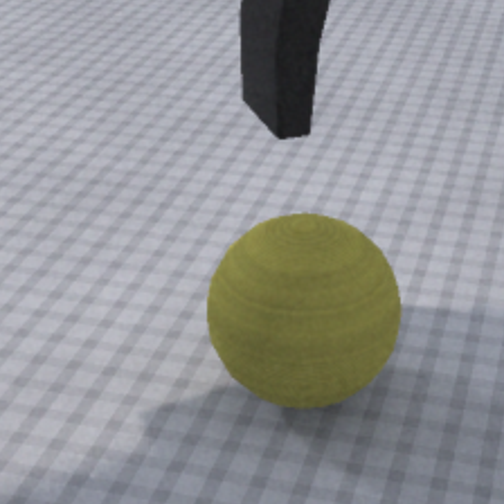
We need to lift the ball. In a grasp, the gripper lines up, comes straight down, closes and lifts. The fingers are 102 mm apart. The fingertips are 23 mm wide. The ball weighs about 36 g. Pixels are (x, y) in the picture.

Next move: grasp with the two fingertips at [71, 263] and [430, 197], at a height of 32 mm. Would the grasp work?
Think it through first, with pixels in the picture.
Way in: clear.
The fingers overlap it by 7 mm from their tips.
They only catch its edge, so the first finger pushes it aside.
Answer: No
